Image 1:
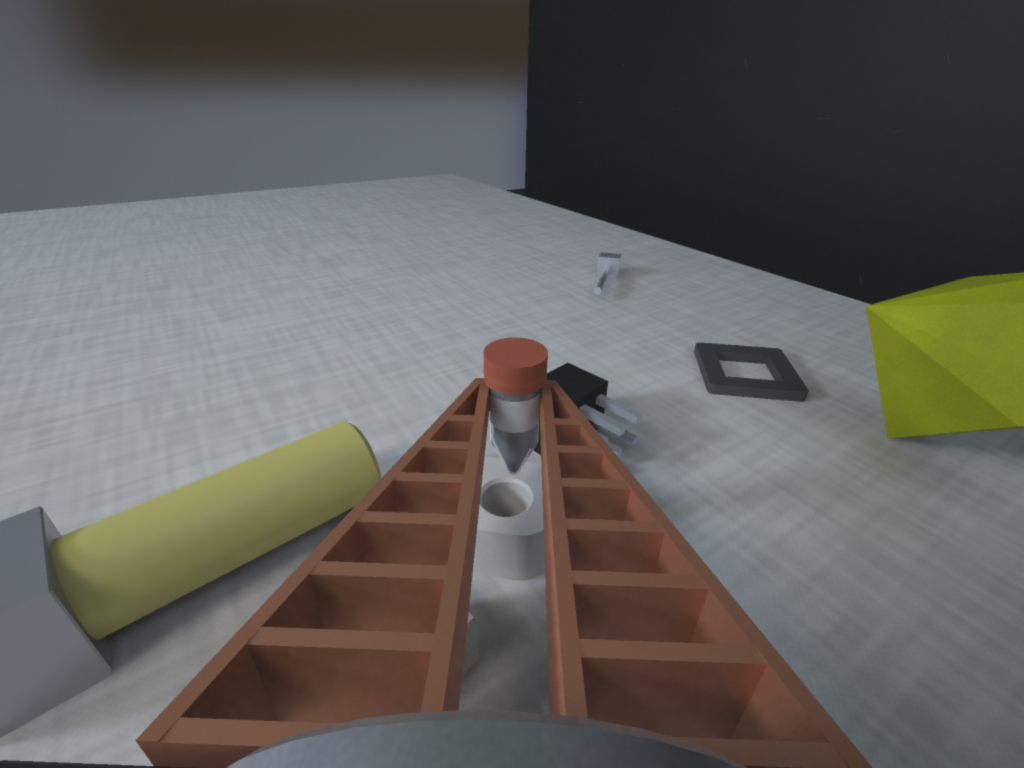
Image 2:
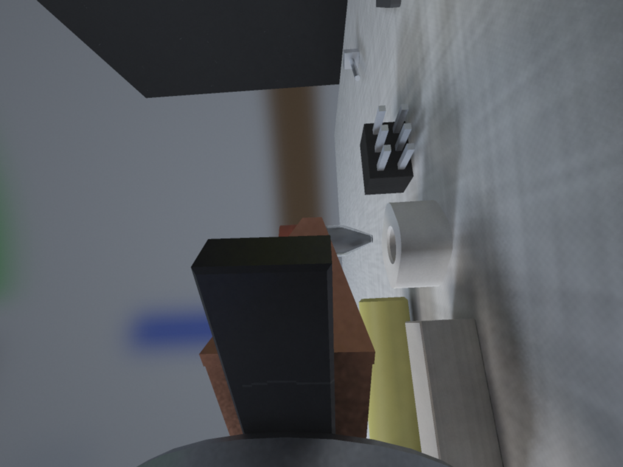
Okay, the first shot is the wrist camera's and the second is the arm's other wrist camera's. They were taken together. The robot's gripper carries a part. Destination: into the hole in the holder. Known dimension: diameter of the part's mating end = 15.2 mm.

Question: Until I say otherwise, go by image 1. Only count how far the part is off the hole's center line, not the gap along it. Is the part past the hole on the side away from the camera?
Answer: Yes
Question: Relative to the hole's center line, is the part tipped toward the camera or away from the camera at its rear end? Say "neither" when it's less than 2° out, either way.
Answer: neither
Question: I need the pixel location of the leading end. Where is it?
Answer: (513, 471)
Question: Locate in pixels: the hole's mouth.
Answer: (505, 496)
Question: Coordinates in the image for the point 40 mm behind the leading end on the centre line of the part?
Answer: (515, 365)
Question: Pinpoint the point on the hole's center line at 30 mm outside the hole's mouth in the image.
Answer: (506, 423)
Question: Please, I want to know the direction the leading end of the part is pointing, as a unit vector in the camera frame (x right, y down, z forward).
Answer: [-0.01, 0.85, 0.53]
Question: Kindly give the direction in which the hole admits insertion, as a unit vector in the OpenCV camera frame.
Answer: [-0.01, 0.85, 0.53]
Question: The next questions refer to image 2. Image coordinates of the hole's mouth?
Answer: (391, 244)
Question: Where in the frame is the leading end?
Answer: (372, 238)
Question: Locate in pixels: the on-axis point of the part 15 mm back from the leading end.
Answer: (341, 240)
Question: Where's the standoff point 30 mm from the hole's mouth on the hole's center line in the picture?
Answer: (328, 248)
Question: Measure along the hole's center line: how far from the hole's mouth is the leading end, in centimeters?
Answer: 0.87 cm
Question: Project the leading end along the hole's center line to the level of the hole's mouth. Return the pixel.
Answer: (390, 237)
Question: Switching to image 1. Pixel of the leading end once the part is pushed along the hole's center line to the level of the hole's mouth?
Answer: (513, 490)
